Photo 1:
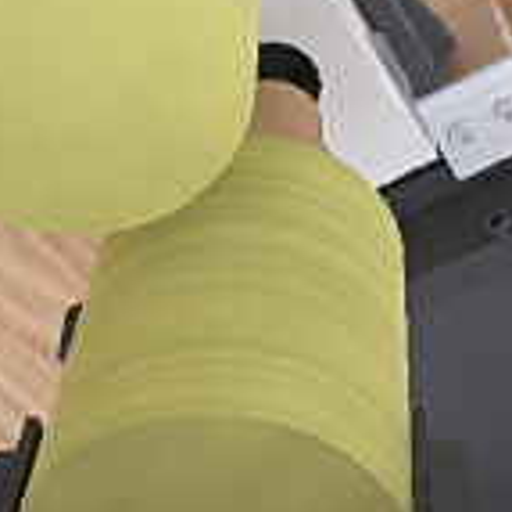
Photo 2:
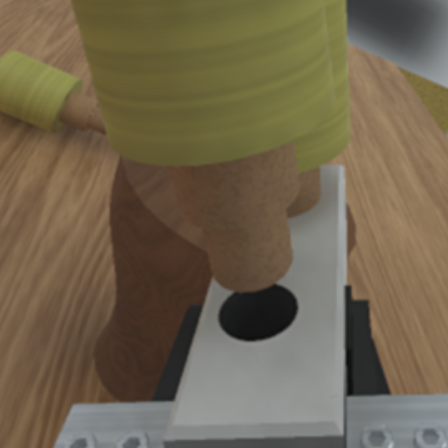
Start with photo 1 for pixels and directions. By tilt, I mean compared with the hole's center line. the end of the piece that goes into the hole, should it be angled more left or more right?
left

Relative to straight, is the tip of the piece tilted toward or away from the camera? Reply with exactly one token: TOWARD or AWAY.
TOWARD
